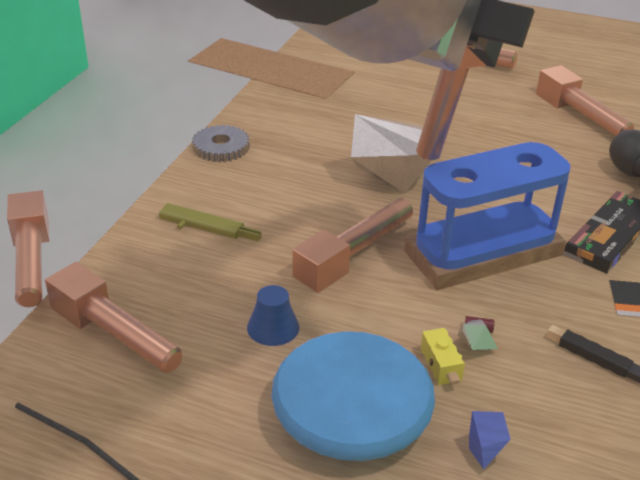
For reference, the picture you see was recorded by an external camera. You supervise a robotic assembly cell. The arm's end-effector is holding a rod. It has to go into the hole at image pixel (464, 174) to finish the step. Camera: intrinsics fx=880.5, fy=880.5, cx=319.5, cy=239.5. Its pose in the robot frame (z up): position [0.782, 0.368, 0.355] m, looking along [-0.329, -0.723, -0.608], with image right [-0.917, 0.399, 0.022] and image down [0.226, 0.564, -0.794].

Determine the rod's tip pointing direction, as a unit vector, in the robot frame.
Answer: [0.10, -0.13, -0.99]

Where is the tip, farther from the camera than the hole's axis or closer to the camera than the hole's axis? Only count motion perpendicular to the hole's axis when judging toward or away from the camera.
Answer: Farther

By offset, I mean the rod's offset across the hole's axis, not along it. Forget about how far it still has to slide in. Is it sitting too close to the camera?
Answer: No

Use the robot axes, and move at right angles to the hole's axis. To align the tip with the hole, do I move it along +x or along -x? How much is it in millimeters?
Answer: 13.7 mm -x

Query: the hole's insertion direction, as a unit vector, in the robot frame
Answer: [0.00, 0.00, -1.00]

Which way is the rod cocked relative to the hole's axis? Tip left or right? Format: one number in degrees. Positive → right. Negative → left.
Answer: -9

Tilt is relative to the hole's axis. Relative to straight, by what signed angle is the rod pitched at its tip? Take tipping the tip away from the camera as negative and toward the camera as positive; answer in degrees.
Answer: -3°

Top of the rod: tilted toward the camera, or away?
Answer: Toward

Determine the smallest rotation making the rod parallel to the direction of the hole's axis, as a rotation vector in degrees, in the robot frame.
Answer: [8, 6, 0]
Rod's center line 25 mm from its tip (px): (438, 121)
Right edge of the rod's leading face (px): (436, 157)
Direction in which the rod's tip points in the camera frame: [-0.17, 0.73, 0.66]
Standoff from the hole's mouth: 4.7 mm
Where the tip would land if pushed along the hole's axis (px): (426, 161)
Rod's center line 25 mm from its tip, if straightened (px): (431, 118)
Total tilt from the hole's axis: 10°
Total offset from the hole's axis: 25.5 mm
